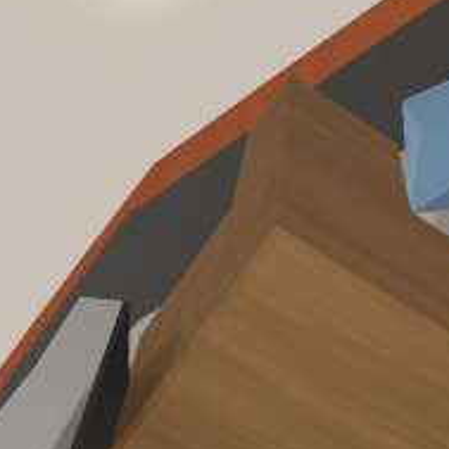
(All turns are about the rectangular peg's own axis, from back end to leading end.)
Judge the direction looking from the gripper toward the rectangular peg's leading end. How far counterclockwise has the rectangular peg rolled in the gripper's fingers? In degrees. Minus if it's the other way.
-30
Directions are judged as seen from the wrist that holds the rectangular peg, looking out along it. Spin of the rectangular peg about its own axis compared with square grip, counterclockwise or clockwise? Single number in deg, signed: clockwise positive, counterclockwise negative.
30
